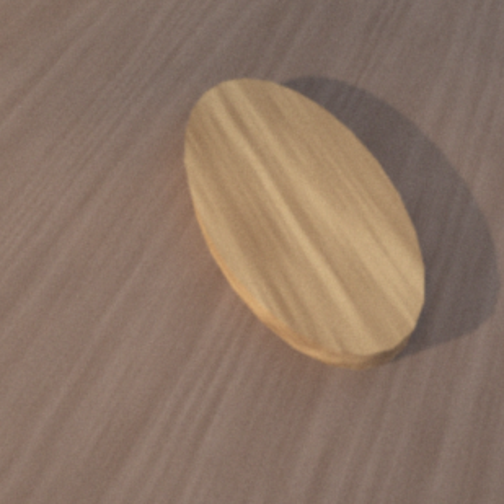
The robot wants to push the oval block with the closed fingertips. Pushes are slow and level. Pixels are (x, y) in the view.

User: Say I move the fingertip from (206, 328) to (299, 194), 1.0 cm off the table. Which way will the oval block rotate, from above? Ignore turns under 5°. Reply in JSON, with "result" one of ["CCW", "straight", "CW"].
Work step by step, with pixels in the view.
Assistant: In the view, it goes mostly up.
The center of mass is at (295, 206).
The push's line passes through the center of mass.
Pushing up, through the center of mass, slides it with almost no turn.
Answer: {"result": "straight"}
